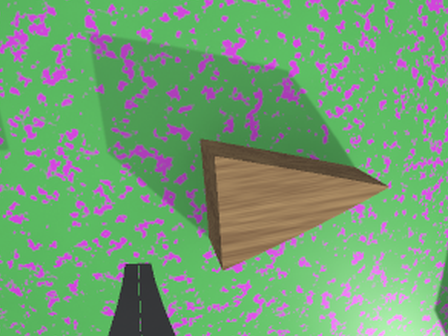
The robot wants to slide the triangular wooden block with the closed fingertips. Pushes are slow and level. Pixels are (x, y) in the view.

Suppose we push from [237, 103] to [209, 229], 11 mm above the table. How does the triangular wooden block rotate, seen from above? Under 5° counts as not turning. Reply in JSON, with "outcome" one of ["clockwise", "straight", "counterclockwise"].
{"outcome": "counterclockwise"}
